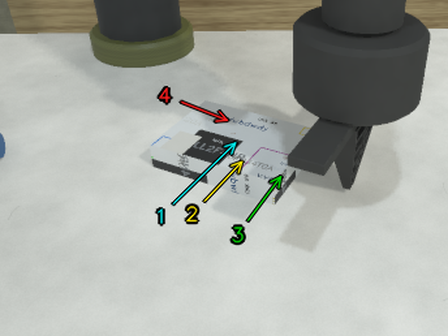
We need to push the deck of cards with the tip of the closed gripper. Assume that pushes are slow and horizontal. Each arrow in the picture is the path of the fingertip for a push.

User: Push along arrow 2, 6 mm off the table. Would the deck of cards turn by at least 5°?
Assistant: Yes.
